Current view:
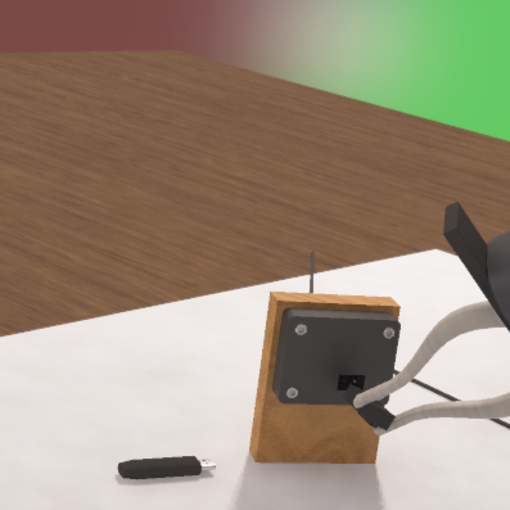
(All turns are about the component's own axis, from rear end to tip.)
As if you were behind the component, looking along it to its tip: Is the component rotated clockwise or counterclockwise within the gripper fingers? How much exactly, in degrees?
21° counterclockwise
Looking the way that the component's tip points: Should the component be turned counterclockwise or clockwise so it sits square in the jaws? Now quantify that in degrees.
21° clockwise
